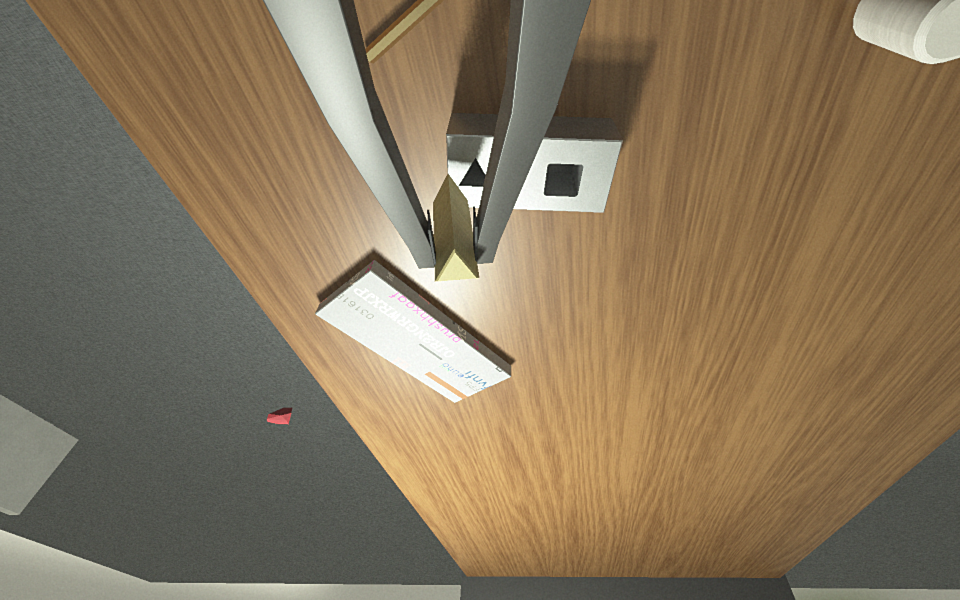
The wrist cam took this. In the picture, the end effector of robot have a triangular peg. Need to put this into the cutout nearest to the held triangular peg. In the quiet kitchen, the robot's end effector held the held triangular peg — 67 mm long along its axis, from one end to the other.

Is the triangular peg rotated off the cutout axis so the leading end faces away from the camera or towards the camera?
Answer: Away
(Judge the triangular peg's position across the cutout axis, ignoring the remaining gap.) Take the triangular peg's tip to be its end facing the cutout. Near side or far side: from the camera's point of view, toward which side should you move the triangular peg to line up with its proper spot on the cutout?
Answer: Near side
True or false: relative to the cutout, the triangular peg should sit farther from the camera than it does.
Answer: False
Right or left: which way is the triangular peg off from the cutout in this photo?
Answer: It's off to the left.
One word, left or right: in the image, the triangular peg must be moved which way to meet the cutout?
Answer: right
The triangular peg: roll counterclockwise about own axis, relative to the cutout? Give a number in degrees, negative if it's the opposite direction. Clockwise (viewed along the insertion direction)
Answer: +3
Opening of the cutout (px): [475, 177]
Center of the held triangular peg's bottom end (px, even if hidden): [449, 191]
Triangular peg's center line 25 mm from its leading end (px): [451, 216]
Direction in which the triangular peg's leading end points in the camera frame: [-0.10, -0.68, 0.72]
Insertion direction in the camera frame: [0.04, -0.69, 0.72]
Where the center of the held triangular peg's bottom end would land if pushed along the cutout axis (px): [451, 180]
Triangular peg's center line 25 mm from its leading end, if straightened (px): [444, 217]
